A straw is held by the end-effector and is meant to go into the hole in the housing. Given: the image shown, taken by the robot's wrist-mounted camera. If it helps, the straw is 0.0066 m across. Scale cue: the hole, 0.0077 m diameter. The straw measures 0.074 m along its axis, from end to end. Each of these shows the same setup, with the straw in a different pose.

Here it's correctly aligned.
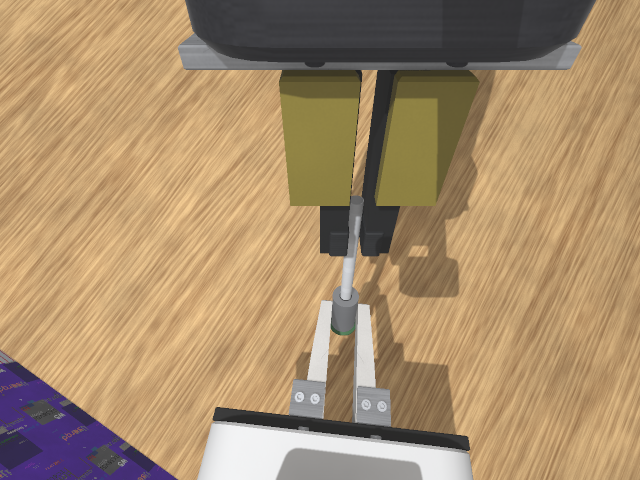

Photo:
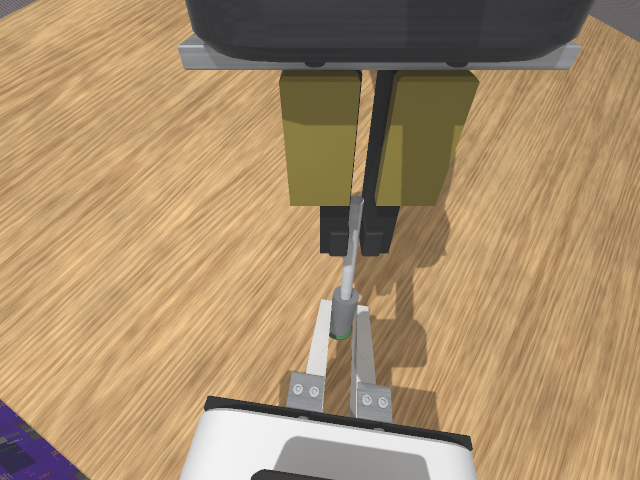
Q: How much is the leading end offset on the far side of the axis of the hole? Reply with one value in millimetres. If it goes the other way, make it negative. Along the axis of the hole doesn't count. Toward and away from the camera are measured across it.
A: -2
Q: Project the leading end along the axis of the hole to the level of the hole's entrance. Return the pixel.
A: x=345, y=296
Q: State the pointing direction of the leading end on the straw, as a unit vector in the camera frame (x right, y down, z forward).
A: [0.00, 0.70, 0.72]
